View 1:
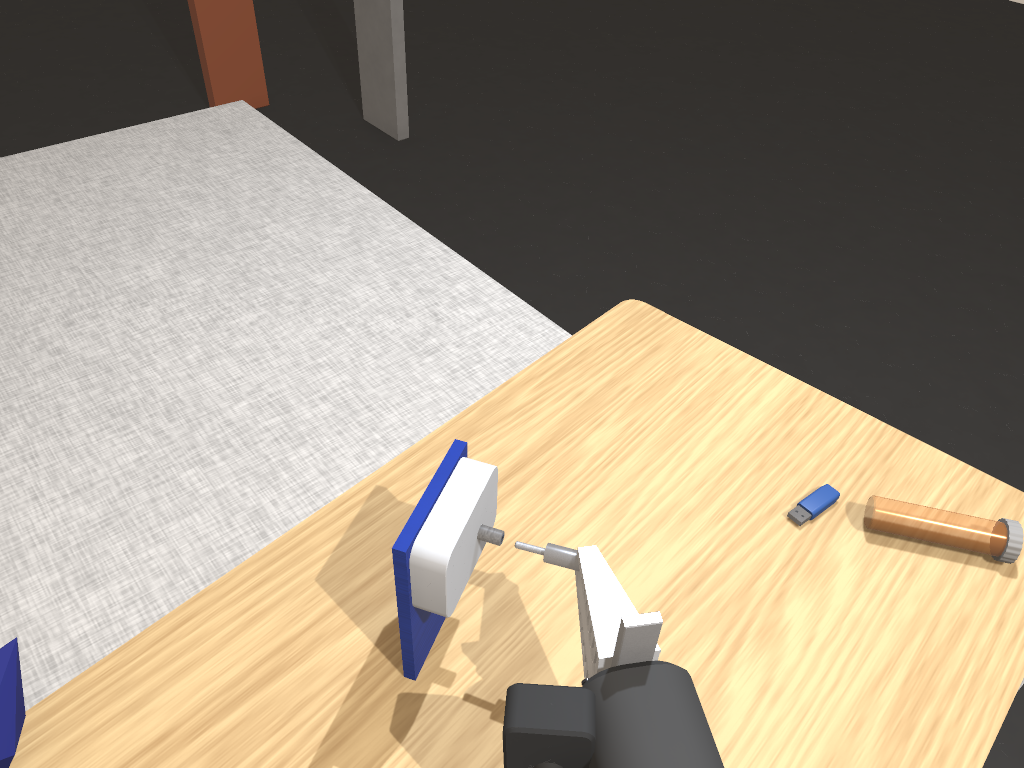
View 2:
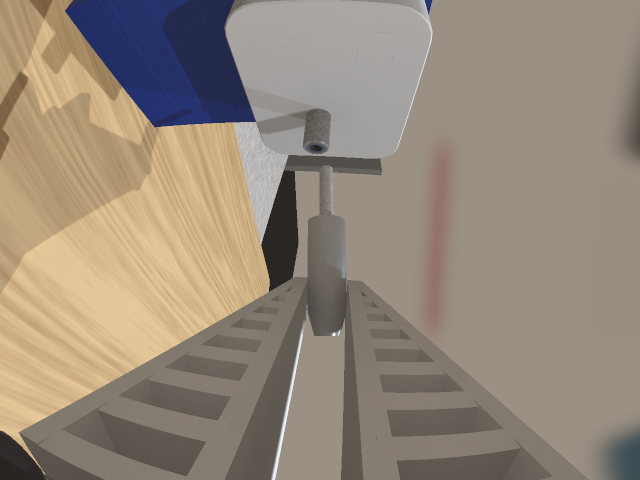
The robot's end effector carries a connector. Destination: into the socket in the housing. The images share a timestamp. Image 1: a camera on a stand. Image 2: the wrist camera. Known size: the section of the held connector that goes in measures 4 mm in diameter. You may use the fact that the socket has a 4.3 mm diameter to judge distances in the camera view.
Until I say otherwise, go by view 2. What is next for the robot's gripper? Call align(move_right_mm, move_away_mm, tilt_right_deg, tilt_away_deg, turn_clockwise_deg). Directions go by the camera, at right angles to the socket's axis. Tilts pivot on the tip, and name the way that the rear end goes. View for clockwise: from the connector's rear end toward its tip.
align(-3.7, 4.5, -4, 1, 0)
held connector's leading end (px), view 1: [515, 544]
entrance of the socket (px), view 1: [502, 538]
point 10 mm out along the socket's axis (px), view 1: [519, 543]
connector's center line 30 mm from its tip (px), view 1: [567, 557]
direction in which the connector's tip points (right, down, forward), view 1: [-0.94, -0.19, 0.28]
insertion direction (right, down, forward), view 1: [-0.94, -0.24, 0.23]
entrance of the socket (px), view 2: [315, 148]
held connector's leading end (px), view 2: [325, 166]
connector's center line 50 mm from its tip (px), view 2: [327, 333]
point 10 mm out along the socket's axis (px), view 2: [313, 174]
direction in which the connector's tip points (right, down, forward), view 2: [0.00, -0.97, 0.26]
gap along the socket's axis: 9 mm
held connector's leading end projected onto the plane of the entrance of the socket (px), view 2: [327, 142]
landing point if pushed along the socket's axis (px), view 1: [500, 539]
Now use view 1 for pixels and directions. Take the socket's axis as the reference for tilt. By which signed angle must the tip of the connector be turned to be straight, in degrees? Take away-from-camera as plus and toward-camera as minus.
-3°
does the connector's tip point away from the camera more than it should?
yes
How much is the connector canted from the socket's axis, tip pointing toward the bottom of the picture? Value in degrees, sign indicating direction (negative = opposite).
2
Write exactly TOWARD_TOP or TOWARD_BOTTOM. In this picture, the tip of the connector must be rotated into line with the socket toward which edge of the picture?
TOWARD_TOP
